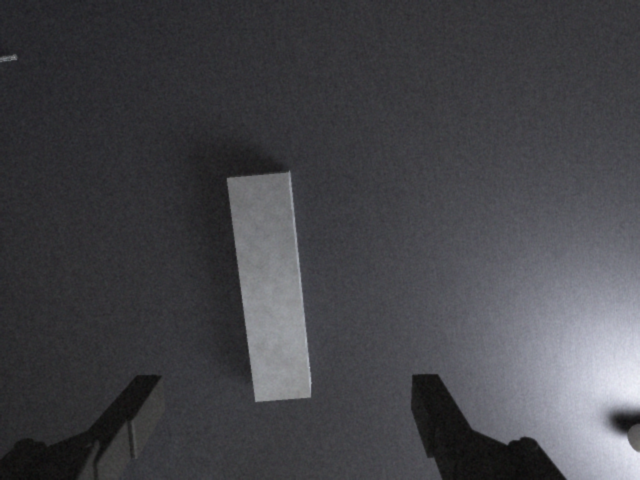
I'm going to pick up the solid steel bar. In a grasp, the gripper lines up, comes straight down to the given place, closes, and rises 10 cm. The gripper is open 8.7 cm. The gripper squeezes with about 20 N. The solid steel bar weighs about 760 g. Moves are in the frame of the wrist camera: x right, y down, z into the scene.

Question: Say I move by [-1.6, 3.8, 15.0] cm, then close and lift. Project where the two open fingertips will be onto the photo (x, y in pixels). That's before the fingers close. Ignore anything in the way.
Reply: [213, 377] and [344, 376]

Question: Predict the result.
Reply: It swings in the fingers, since they grip too far from its center of mass.

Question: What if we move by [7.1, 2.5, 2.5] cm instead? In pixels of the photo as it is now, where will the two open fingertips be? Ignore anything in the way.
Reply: [359, 434] and [573, 433]

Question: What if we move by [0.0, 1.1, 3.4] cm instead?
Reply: [190, 392] and [396, 391]

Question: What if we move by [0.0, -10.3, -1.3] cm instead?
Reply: [151, 87] and [418, 86]

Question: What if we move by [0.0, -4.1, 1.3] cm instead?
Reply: [175, 272] and [404, 271]

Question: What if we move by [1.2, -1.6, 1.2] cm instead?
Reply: [207, 339] and [438, 338]

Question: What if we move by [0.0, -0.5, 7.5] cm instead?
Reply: [212, 336] and [383, 335]

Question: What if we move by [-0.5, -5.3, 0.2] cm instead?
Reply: [152, 242] and [397, 241]

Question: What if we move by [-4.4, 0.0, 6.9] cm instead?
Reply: [120, 348] and [296, 347]
